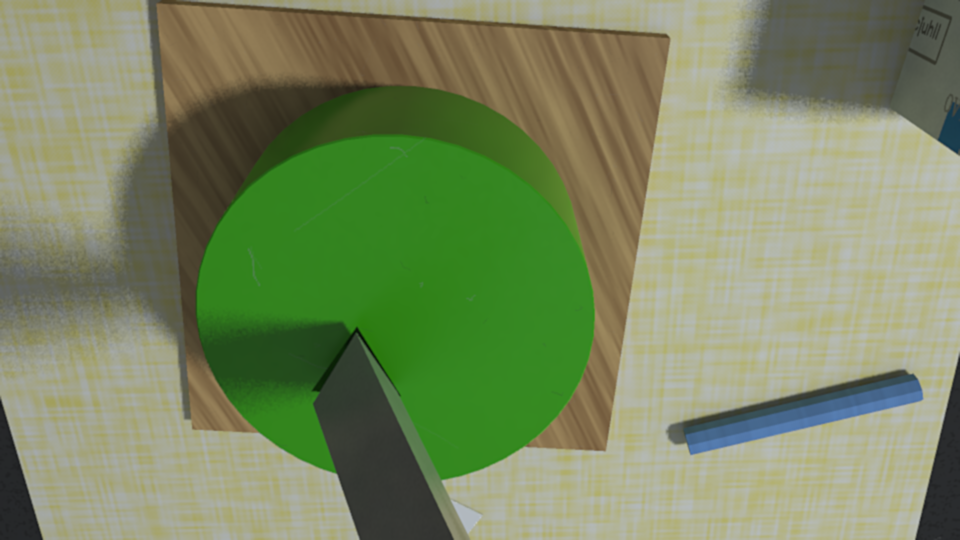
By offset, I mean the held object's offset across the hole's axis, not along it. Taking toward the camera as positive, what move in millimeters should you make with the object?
-2.2 mm
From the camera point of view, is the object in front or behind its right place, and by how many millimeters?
In front, 2.2 mm
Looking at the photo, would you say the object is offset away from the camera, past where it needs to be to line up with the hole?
No
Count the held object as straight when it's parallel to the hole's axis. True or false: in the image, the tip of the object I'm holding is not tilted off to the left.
False
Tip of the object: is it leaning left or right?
Left.
